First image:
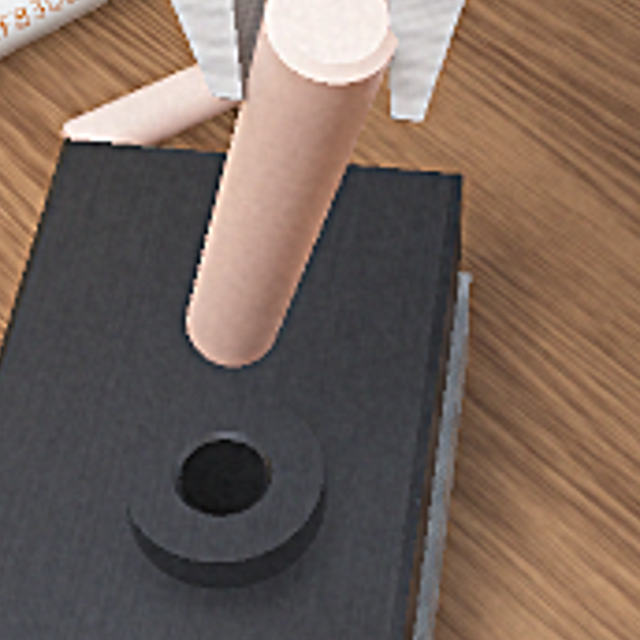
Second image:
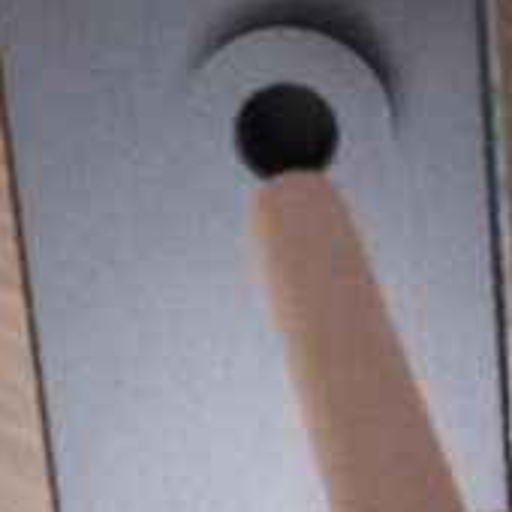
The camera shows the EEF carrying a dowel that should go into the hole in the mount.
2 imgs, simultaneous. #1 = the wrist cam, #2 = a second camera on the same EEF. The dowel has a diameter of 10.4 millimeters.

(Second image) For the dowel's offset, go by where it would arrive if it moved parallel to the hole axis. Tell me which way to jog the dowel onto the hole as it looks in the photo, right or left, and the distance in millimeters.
Left, 3.8 millimeters
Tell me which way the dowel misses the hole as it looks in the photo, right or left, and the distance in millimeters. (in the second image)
Right, 3.8 millimeters
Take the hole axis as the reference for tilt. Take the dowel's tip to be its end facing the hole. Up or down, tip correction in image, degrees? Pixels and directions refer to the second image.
Down 16°
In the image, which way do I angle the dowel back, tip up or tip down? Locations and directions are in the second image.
Tip down
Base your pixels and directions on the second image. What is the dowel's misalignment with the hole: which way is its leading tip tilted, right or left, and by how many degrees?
Left, 14 degrees
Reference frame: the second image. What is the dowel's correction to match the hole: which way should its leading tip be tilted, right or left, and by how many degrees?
Right, 14 degrees
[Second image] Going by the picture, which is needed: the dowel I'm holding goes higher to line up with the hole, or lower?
higher
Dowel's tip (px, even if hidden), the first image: (231, 324)
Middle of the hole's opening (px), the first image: (222, 473)
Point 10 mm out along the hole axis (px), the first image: (217, 430)
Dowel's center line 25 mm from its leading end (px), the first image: (255, 252)
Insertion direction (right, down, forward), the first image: [0.03, 0.63, 0.78]
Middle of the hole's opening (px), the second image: (286, 134)
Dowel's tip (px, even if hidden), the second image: (295, 211)
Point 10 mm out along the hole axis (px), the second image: (278, 151)
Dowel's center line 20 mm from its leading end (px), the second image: (330, 315)
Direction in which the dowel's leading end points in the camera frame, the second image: [-0.24, -0.50, 0.83]
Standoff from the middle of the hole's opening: 34.8 mm
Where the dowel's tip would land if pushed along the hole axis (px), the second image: (318, 143)
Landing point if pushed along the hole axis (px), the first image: (249, 485)
